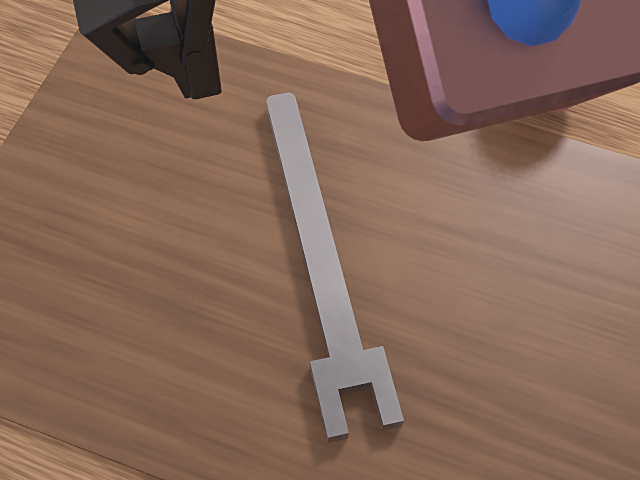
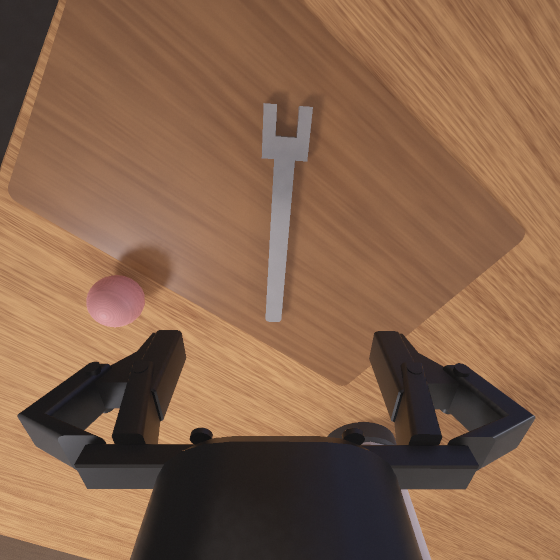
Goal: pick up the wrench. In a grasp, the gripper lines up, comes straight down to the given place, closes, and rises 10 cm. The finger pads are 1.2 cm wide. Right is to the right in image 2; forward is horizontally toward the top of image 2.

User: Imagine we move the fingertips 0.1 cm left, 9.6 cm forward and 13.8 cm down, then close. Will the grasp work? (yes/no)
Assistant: no

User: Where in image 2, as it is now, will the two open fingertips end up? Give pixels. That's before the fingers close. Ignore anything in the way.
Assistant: (219, 78) and (334, 79)

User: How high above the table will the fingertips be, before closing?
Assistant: 0.7 cm

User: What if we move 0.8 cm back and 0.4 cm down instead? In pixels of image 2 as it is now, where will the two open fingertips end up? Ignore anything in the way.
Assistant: (189, 354) and (365, 355)

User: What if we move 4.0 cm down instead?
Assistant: (205, 291) and (350, 291)

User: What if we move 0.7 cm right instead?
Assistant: (202, 344) and (388, 345)

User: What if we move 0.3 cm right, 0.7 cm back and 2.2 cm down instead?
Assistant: (205, 324) and (362, 324)
